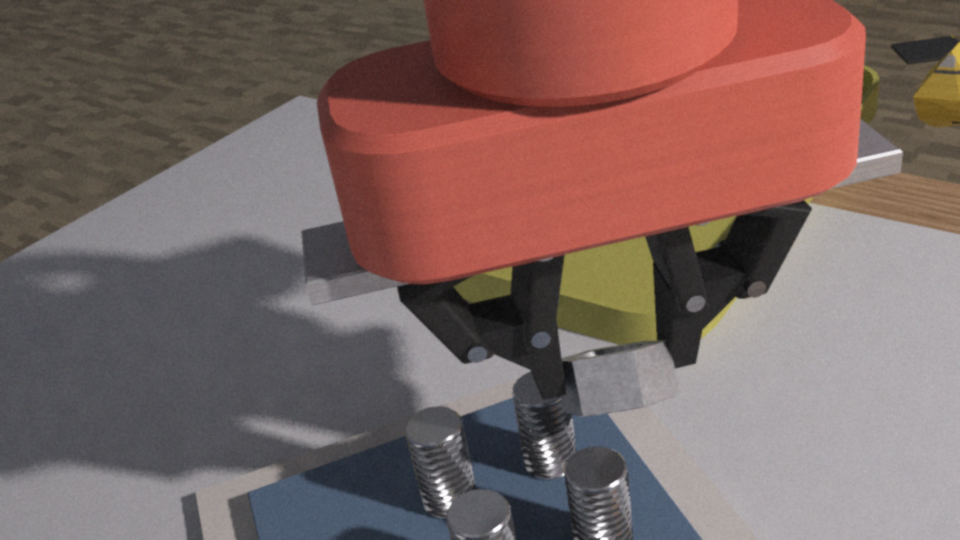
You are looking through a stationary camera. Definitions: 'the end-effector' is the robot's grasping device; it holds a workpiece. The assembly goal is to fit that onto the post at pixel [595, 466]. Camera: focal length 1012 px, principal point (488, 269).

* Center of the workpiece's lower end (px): (620, 404)
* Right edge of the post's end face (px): (624, 464)
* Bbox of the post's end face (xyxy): [566, 446, 624, 488]
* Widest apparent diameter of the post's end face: 59 px
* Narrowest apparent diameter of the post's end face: 42 px
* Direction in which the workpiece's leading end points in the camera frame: [0.19, 0.98, -0.02]
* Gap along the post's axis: 10.4 mm
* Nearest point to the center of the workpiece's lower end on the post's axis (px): (591, 435)
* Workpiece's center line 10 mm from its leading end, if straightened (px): (618, 373)
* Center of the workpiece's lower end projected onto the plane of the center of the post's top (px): (623, 435)
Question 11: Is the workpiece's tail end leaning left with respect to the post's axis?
Yes
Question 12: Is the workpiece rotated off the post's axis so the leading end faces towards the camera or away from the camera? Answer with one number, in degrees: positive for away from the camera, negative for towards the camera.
-34
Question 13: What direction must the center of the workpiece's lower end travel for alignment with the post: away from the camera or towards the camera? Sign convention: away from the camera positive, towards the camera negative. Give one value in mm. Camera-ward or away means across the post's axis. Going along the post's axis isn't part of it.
-10.5
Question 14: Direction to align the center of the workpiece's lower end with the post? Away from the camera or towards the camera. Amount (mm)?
Towards, 10.5 mm
